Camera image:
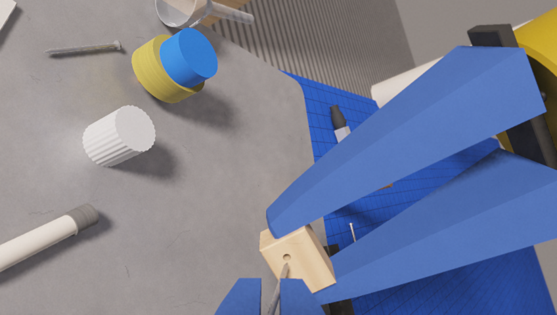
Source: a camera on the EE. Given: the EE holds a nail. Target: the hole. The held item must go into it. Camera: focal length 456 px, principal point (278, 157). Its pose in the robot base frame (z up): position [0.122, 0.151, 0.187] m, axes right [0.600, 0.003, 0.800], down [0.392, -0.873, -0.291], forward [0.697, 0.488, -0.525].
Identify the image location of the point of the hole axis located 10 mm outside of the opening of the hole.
(287, 270)
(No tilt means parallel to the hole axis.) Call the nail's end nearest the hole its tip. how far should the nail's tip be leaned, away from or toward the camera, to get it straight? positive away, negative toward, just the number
-4.7°
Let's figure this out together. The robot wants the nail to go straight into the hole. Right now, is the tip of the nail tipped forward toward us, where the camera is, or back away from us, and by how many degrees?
Back away from us, 4.7 degrees.
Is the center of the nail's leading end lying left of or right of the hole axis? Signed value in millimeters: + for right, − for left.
0.1
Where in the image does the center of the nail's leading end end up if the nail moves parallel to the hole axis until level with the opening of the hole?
(287, 260)
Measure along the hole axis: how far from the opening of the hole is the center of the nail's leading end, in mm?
2.1 mm
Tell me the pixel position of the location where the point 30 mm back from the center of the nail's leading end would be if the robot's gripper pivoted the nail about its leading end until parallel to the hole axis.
(289, 307)
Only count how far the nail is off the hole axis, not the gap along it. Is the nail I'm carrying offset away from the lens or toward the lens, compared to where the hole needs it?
It's offset away from the lens.
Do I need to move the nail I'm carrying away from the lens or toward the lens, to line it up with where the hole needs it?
I need to move it toward the lens.
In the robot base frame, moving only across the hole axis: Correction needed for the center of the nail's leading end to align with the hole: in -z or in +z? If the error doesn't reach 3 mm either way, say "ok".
ok
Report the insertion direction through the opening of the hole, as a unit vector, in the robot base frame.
[0.54, 0.74, -0.41]
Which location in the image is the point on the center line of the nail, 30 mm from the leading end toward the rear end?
(274, 301)
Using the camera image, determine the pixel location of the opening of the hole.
(286, 257)
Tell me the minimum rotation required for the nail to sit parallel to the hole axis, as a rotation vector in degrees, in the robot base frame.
[-3, 7, 8]
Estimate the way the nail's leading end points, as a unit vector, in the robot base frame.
[0.67, 0.68, -0.30]
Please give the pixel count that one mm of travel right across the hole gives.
2.4
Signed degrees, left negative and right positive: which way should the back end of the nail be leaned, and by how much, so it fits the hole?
+9.8°
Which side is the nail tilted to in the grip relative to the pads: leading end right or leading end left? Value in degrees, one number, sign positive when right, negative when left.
10.1
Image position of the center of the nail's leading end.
(287, 262)
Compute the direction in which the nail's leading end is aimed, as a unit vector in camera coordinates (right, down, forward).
[0.17, -0.24, 0.96]
